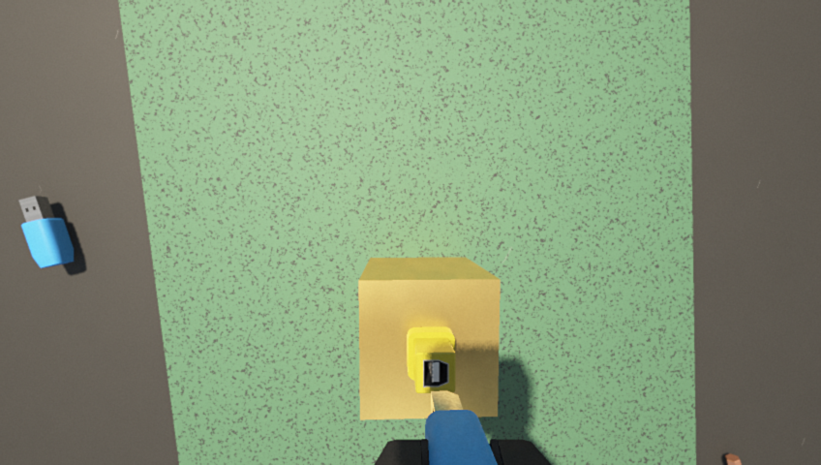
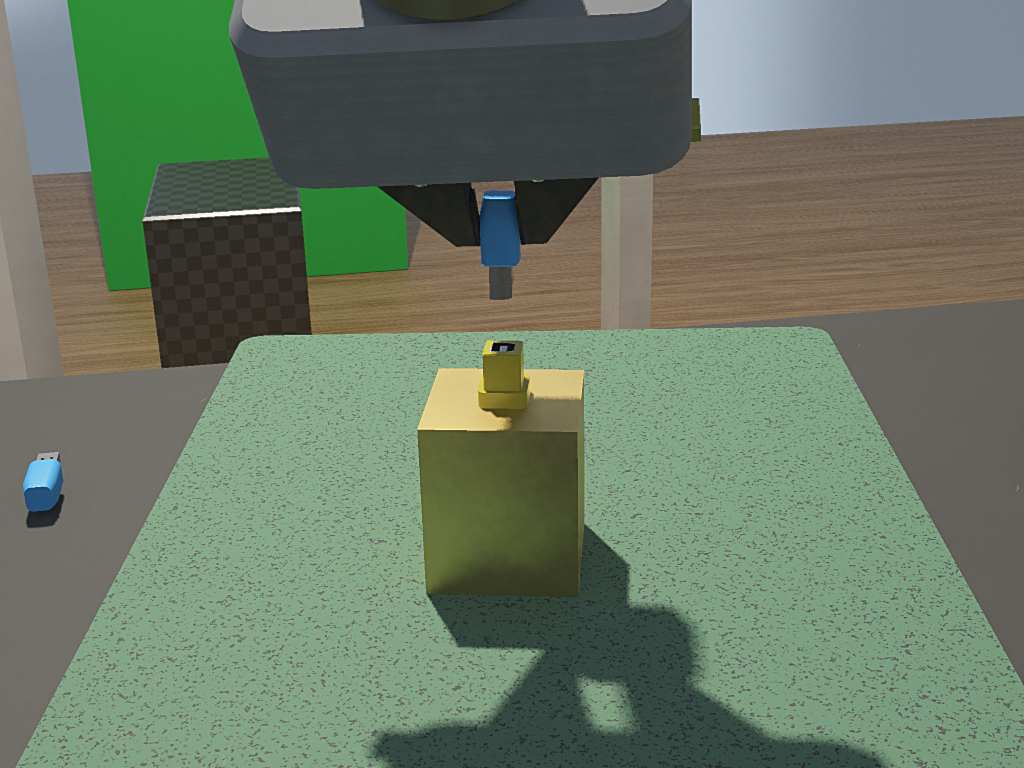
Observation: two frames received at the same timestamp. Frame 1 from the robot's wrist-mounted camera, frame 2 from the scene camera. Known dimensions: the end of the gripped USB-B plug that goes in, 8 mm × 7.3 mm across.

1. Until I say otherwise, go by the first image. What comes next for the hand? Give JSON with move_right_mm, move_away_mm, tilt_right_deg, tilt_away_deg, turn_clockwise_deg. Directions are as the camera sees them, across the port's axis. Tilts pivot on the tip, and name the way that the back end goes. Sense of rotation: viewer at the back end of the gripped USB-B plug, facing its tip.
{"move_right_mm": -0.1, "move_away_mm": 0.0, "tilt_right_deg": 0, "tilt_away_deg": 0, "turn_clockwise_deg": 0}
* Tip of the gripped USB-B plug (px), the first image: (444, 405)
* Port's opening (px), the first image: (435, 373)
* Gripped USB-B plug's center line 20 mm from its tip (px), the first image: (458, 458)
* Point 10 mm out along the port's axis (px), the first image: (440, 389)
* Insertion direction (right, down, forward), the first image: [-0.04, -0.07, 1.00]
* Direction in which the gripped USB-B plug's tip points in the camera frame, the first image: [-0.04, -0.07, 1.00]
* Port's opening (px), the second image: (503, 347)
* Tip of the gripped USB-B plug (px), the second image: (501, 296)
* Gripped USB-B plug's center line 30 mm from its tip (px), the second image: (499, 207)
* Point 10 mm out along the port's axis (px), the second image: (502, 319)
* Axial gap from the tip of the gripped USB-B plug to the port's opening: 18.1 mm
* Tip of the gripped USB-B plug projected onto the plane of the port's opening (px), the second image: (503, 347)
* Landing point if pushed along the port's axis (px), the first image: (435, 373)
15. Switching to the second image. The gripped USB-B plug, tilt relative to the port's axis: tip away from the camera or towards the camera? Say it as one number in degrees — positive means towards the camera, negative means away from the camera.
0
